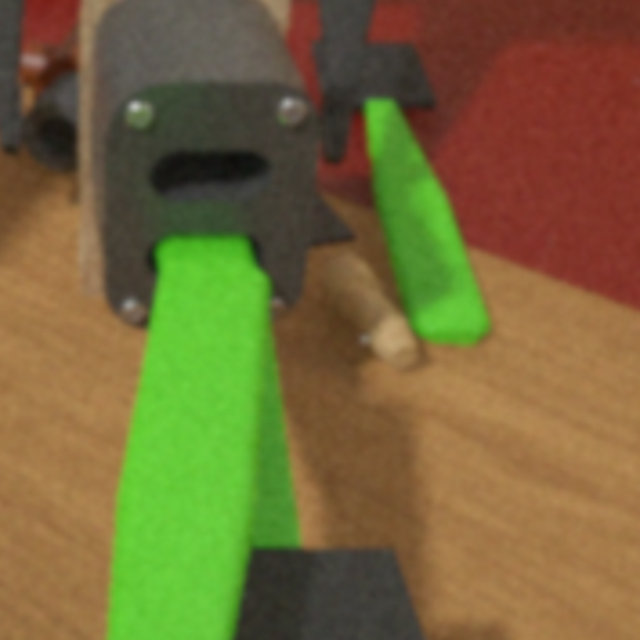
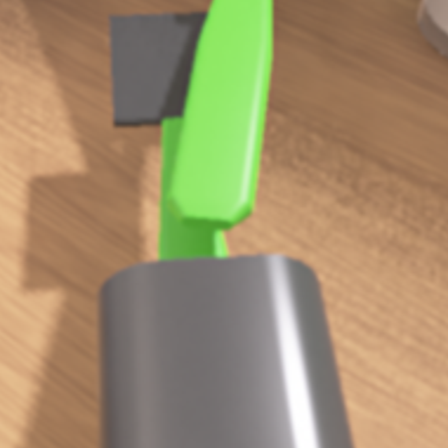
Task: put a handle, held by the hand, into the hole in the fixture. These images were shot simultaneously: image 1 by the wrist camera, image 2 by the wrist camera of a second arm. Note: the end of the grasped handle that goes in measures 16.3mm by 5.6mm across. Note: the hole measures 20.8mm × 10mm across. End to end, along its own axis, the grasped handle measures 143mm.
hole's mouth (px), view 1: [210, 176]
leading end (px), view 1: [216, 266]
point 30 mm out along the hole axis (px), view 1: [238, 278]
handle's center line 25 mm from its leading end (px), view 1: [203, 368]
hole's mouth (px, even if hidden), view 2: [207, 324]
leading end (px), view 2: [207, 223]
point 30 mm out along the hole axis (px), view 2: [192, 192]
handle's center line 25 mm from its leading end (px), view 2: [221, 131]
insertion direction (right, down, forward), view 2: [0.08, 0.85, -0.53]
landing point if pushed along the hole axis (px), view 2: [220, 330]
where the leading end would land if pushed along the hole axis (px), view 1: [196, 186]
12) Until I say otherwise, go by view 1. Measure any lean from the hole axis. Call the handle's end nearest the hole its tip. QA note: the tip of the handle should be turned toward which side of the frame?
Left
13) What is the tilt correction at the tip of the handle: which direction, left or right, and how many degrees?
Left, 11.8°
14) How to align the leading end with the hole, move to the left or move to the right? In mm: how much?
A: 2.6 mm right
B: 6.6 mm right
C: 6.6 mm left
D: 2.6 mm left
A
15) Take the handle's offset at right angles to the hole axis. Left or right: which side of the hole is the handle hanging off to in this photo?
left
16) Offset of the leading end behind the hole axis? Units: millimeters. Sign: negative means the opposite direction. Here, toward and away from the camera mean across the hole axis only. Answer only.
+1.3
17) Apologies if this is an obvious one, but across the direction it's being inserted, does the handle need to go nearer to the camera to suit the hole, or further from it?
nearer
